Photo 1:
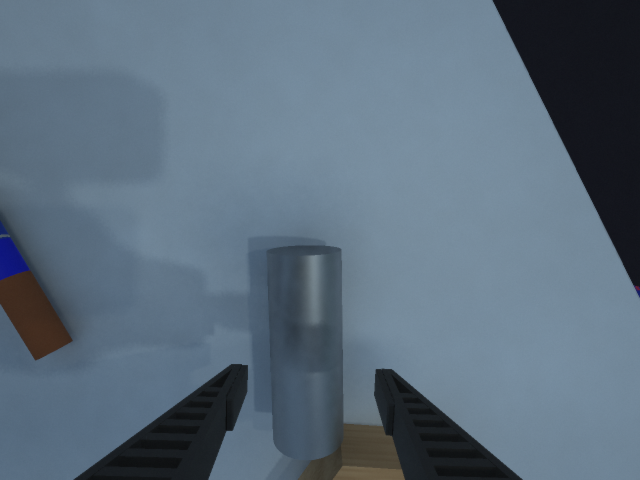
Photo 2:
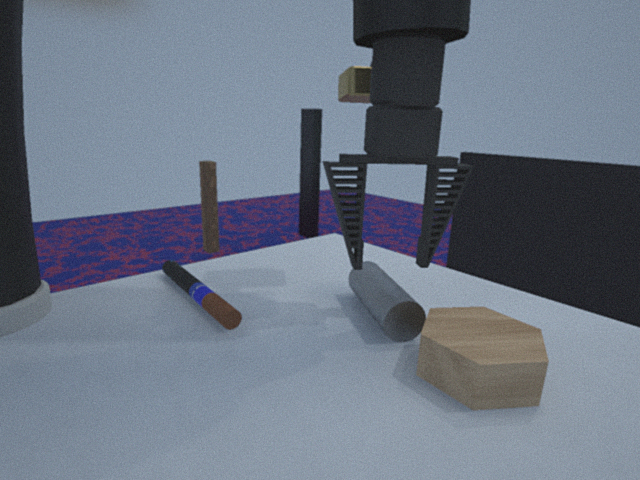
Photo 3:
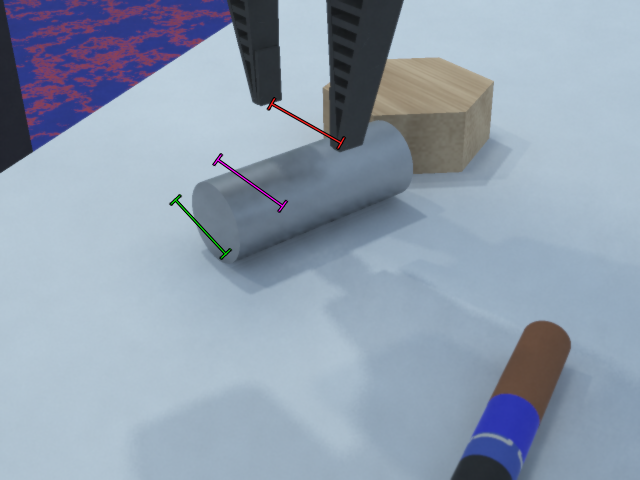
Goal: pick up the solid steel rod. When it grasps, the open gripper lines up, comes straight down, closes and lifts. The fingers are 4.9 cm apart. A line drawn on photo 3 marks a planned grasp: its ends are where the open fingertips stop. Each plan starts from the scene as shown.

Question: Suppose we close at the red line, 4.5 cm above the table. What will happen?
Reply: The fingers miss it, and close on air.

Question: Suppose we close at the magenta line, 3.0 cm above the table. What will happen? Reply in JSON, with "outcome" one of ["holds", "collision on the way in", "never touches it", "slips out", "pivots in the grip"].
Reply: {"outcome": "slips out"}
